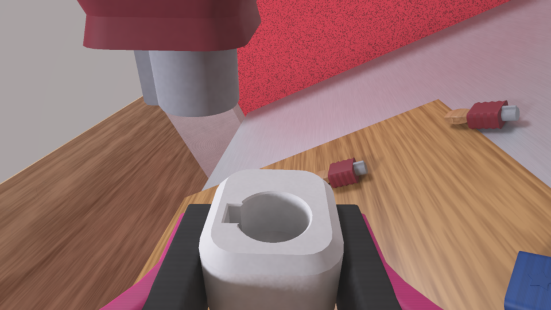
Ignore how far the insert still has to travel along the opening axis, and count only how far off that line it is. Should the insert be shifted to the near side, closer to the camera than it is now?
Yes
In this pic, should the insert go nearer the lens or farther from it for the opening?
Nearer
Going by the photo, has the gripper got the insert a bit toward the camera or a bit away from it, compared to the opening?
A bit away from the camera, 2 mm.
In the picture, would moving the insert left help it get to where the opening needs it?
No
